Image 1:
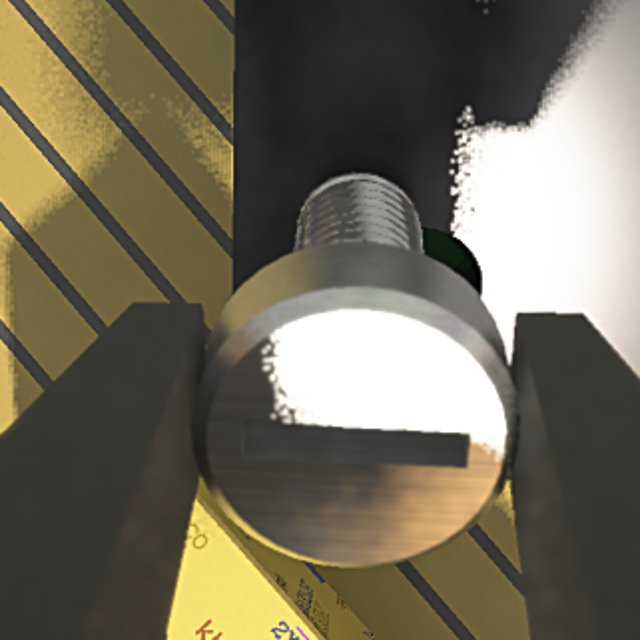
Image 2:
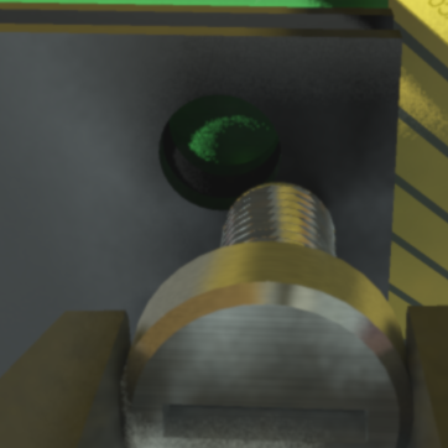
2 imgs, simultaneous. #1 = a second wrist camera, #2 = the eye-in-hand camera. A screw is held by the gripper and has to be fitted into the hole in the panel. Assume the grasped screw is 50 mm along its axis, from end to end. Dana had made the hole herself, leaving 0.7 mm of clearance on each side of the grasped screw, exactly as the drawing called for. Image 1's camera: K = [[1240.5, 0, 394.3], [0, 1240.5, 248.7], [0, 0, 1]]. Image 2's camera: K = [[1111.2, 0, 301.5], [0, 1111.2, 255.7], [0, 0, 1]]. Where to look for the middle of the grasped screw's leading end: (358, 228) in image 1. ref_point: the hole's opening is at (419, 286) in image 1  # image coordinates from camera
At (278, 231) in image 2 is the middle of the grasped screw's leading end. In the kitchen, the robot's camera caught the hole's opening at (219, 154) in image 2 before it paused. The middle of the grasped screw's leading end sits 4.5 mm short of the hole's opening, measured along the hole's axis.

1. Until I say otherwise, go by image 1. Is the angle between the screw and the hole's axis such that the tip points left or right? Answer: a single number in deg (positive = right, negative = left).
-1
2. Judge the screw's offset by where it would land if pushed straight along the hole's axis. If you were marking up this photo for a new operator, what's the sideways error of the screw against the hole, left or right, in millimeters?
Left, 8 mm
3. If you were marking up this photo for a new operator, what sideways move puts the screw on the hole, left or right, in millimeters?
Right, 8 mm
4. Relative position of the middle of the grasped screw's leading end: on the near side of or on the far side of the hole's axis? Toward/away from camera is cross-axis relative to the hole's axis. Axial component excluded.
near side
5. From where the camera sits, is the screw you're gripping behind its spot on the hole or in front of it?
In front
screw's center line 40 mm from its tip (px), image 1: (356, 390)
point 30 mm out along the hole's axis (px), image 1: (425, 404)
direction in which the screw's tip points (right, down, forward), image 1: [-0.02, -0.41, 0.91]
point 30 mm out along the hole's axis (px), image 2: (204, 238)
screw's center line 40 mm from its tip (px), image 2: (268, 375)
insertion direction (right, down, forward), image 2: [-0.01, -0.41, 0.91]
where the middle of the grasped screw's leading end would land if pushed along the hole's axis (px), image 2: (279, 219)
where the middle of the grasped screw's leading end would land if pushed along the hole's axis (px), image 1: (359, 214)
